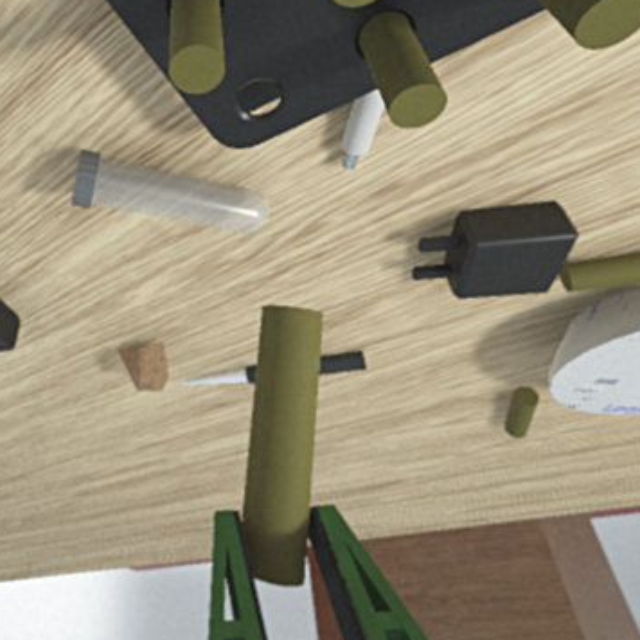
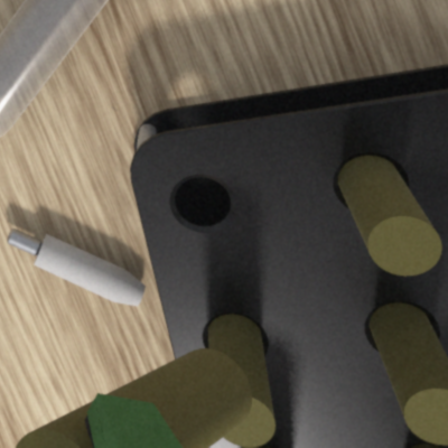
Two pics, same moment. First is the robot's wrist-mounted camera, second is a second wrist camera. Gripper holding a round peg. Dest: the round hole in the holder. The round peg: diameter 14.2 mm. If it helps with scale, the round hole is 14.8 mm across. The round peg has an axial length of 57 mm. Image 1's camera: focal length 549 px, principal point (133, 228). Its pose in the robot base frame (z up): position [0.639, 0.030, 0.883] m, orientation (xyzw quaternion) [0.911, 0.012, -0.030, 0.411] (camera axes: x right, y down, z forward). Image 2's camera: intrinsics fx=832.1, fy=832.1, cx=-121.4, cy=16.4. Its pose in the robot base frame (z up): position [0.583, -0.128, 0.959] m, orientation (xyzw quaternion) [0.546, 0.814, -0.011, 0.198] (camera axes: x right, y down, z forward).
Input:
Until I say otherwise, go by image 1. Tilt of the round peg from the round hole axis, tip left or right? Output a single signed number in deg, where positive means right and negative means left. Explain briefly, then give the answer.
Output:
Tip at (292, 310)
50 mm back along its center line: (273, 537)
If it were straight, that would be at (327, 545)
The difference has a component of 57.5 px left
At about 5.18 px/mm, that's 57.5 / 5.18 = 11.1 mm
Its tail end leans asin(11.1 / 50) = 13° that way, so its tip points right
=> 13
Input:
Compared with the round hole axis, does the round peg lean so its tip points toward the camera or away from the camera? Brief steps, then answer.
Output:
If it were straight, the round peg would be seen about 57° from end-on
It's seen about 83° from end-on
Its tail end leans 83 - 57 = 26° away from the camera, so its tip points toward the camera
=> Toward
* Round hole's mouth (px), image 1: (259, 100)
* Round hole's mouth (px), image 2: (202, 203)
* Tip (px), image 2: (212, 388)
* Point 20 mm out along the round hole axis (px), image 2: (204, 235)
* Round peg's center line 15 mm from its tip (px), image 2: (179, 408)
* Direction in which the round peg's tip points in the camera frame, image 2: [0.67, 0.10, 0.73]
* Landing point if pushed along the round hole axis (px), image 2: (202, 204)
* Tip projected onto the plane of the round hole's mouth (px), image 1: (260, 100)
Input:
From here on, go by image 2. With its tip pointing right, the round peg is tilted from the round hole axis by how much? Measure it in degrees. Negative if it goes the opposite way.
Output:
21
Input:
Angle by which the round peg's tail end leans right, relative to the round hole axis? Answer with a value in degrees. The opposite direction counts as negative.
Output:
-21
